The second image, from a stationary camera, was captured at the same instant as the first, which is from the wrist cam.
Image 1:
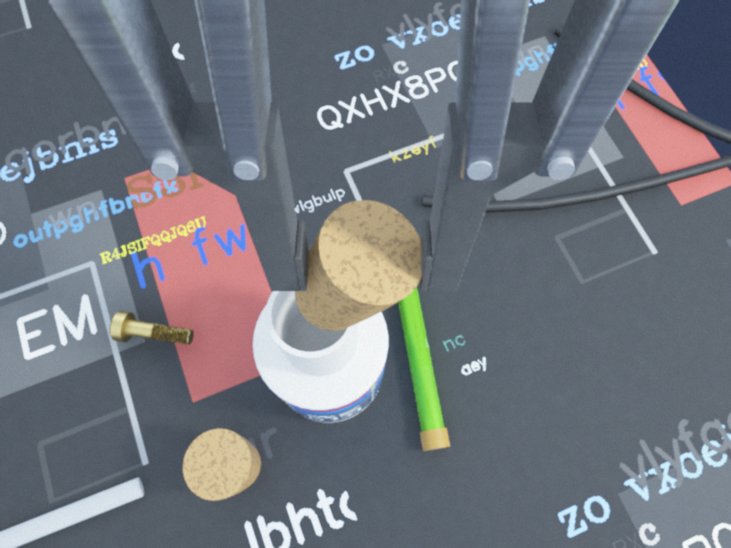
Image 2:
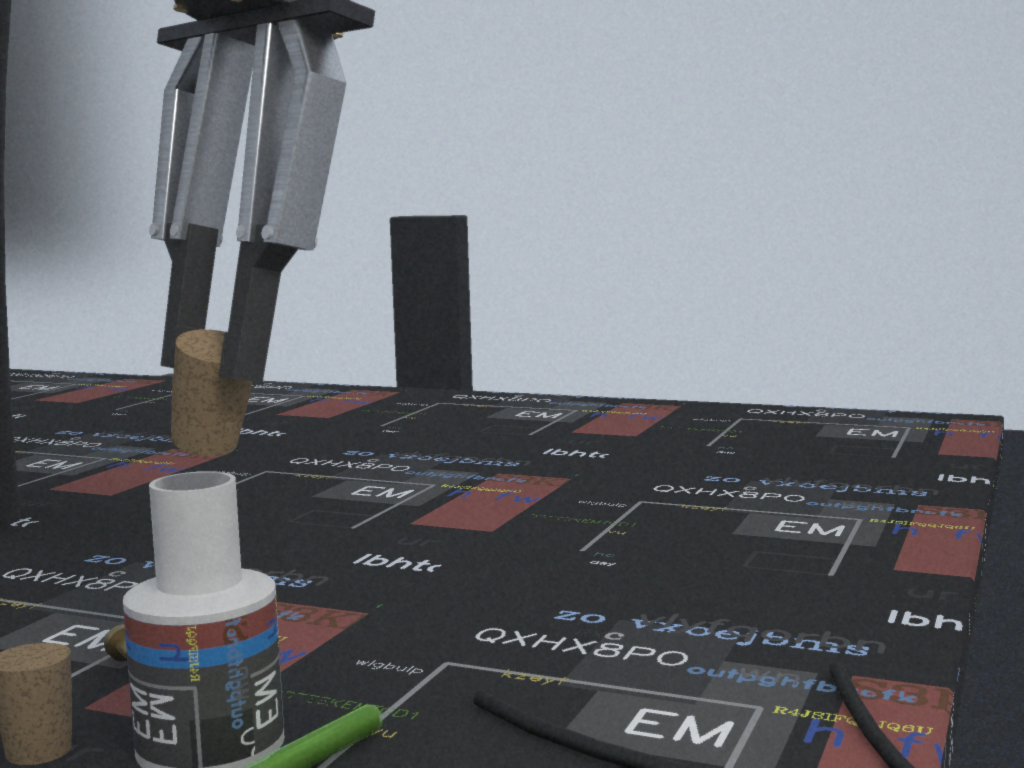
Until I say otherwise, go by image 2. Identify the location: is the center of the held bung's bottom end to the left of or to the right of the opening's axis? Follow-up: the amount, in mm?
Right, 5.0 mm
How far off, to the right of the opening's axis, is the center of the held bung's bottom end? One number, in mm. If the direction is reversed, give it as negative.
5.0
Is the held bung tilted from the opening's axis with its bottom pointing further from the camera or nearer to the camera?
Further
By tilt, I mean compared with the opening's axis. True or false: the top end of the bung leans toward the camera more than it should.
True
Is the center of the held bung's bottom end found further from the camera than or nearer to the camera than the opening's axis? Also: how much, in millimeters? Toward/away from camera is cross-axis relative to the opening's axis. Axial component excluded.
Nearer, 5.9 mm
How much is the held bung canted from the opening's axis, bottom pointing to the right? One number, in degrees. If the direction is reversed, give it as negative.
-10
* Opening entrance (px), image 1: (311, 312)
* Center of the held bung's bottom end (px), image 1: (331, 294)
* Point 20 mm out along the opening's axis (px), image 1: (305, 294)
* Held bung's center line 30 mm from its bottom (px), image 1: (364, 260)
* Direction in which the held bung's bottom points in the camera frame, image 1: [-0.34, 0.33, 0.88]
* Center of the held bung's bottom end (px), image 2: (204, 440)
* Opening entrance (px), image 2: (192, 481)
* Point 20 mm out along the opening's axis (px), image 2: (188, 426)
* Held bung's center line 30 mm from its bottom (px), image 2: (215, 364)
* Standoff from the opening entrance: 15.9 mm
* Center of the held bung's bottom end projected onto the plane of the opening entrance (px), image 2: (207, 483)
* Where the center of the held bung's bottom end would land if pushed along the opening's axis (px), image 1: (334, 308)
